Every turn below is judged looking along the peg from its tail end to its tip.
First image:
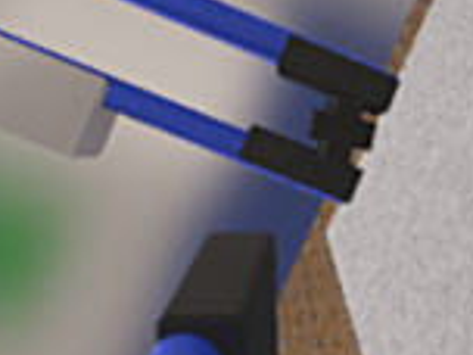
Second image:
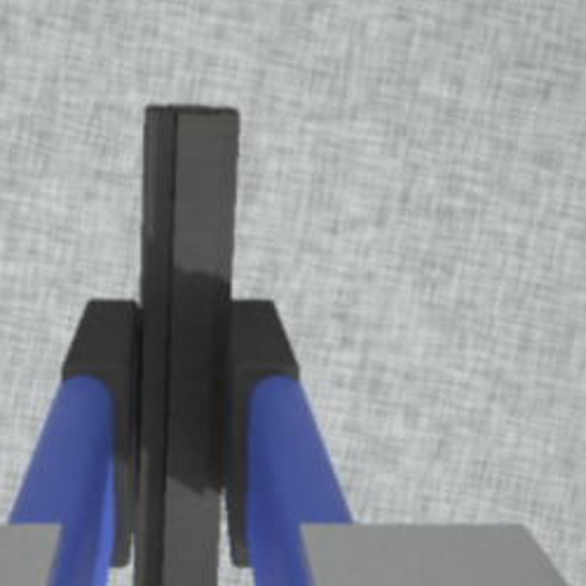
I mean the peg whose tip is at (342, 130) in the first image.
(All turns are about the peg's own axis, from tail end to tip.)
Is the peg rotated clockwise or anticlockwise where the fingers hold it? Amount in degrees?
9° clockwise

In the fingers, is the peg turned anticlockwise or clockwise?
Clockwise
